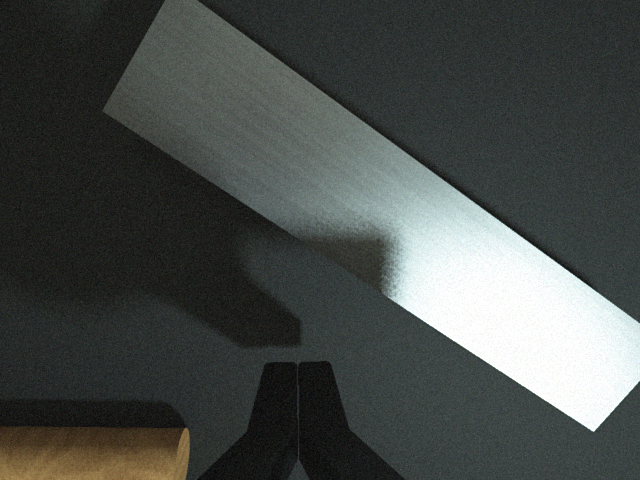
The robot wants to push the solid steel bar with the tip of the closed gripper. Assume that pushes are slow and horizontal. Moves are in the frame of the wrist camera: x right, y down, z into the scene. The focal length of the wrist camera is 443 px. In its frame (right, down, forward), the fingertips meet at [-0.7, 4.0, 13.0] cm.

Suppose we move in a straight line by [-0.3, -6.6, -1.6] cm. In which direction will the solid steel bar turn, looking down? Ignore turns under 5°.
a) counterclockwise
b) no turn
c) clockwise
c

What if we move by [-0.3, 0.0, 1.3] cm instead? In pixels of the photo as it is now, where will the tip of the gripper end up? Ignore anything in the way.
[289, 365]

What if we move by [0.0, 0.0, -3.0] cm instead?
[292, 417]
